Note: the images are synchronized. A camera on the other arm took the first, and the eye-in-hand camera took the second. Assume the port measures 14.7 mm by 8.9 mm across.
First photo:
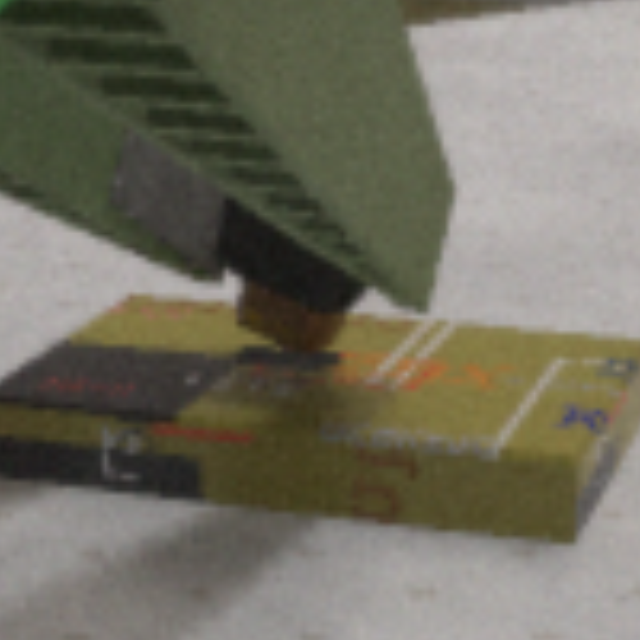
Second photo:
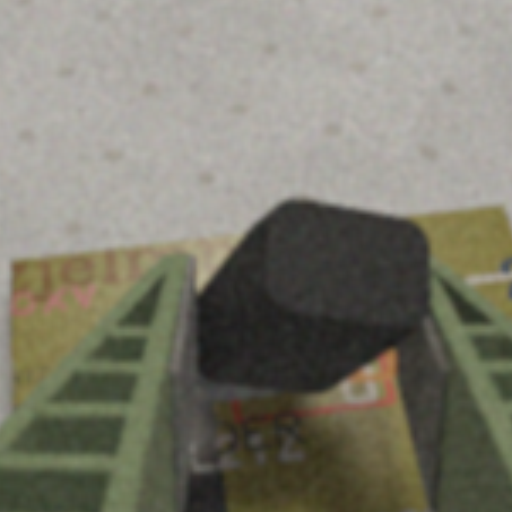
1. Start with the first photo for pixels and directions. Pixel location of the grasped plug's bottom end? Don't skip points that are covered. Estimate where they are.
(283, 327)
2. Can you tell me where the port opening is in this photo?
(285, 358)
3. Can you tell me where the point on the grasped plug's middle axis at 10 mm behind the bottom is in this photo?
(295, 268)
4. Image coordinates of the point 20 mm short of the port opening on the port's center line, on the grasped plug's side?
(286, 213)
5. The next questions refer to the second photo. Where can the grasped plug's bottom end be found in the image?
(244, 359)
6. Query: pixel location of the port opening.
(244, 370)
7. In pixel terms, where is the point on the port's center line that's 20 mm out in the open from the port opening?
(241, 286)
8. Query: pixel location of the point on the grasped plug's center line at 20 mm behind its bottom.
(293, 315)
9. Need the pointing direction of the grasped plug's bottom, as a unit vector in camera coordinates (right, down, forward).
[-0.31, 0.35, 0.88]
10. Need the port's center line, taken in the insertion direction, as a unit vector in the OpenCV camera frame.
[0.01, 0.62, 0.78]
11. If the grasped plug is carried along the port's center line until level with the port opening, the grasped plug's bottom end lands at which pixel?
(244, 376)
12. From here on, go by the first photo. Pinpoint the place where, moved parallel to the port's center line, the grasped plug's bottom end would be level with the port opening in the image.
(283, 360)
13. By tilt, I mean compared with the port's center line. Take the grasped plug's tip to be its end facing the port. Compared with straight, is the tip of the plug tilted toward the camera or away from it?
The tip is tilted 23° away from the camera.
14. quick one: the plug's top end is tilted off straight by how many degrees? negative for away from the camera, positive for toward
+23°
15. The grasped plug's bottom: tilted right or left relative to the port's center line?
left
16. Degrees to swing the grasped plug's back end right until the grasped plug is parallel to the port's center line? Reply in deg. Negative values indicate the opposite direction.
-9
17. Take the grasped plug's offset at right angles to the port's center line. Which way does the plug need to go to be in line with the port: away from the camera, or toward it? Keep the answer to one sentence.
It needs to go away from the camera.
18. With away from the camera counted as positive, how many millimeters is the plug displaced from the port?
-1.0 mm
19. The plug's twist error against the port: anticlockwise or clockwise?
The twist error is clockwise.
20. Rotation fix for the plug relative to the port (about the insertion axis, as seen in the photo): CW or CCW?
CCW
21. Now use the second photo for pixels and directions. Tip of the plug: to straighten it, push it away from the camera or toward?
Toward
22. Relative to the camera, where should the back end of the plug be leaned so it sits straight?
Away from the camera
